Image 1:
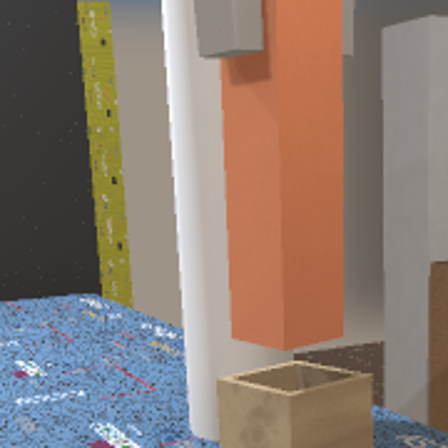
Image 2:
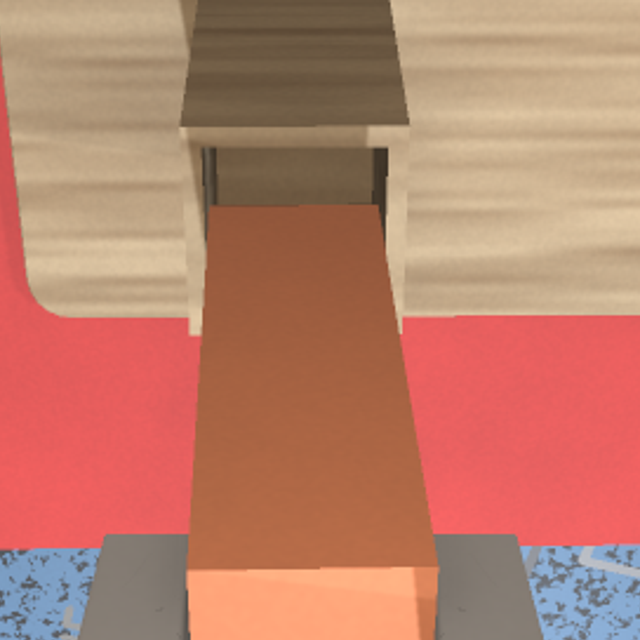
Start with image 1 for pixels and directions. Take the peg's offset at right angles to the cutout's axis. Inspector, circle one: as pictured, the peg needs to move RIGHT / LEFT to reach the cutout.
Right
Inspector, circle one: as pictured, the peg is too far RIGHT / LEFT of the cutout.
Left
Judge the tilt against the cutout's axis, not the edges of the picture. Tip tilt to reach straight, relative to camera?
2.2° toward the camera.
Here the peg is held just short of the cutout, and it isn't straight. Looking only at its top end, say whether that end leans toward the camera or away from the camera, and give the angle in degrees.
Toward the camera, 2.2°
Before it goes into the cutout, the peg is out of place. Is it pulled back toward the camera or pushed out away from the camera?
Pushed out
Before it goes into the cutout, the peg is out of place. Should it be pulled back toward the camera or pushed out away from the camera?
Pulled back
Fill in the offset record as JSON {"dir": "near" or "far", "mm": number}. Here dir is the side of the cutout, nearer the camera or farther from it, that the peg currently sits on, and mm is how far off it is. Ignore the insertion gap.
{"dir": "far", "mm": 1.4}
